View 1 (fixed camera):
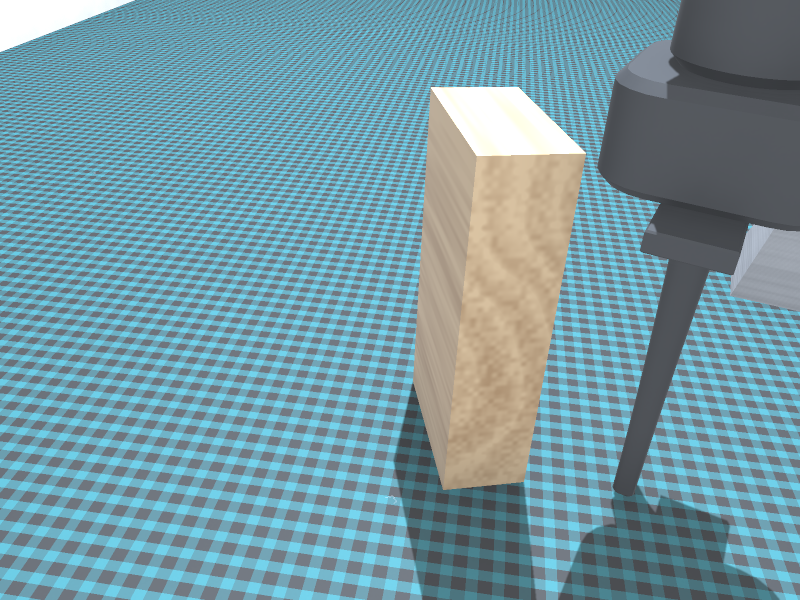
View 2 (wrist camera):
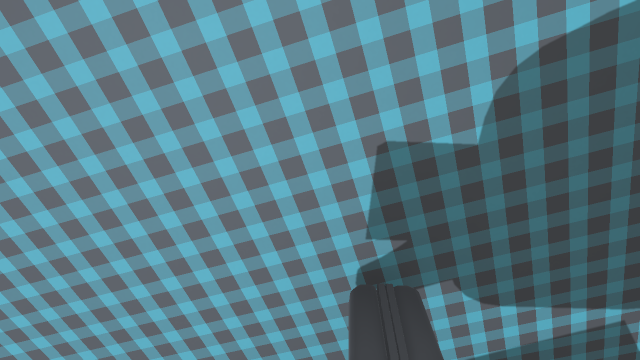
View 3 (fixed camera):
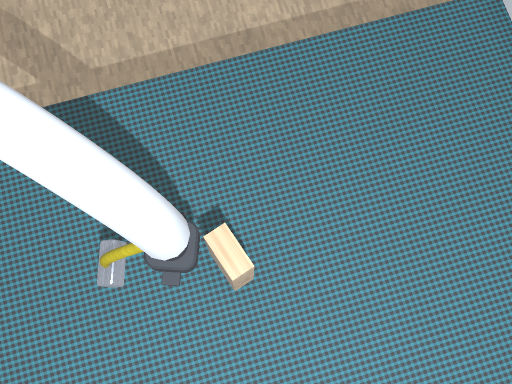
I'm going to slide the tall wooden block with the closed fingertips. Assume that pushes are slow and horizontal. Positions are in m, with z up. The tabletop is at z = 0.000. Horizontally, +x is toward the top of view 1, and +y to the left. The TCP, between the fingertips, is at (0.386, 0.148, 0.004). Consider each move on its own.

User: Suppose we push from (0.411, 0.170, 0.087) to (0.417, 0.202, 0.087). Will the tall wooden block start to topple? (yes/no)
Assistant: yes

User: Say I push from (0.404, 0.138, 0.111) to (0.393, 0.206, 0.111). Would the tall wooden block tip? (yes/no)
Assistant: yes
